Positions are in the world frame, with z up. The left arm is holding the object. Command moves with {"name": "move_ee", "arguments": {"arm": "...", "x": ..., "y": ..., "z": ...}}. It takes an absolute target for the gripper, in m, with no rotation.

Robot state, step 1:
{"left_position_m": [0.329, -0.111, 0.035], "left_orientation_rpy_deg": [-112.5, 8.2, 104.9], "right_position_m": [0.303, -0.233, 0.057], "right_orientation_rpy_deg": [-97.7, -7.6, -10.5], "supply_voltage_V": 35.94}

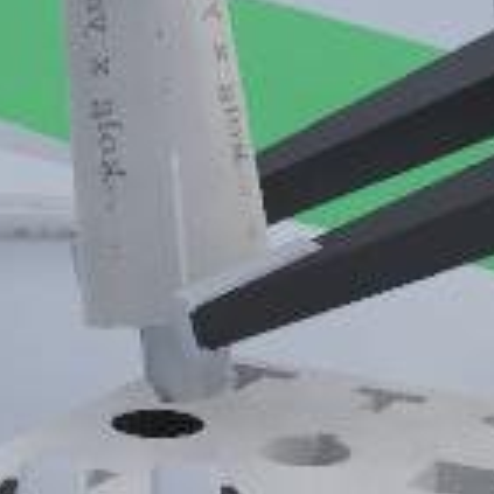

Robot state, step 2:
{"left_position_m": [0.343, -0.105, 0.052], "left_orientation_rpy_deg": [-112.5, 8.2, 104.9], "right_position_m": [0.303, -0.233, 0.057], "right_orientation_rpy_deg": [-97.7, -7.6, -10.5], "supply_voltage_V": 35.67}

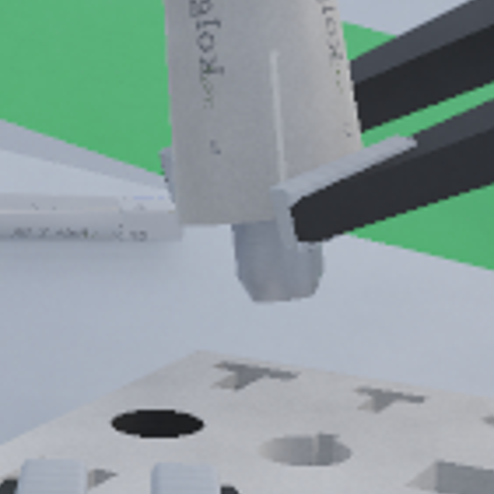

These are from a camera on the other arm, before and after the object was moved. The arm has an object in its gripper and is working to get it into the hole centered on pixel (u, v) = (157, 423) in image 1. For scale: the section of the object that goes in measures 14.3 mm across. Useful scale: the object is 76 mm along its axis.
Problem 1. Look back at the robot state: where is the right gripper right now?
[0.303, -0.233, 0.057]
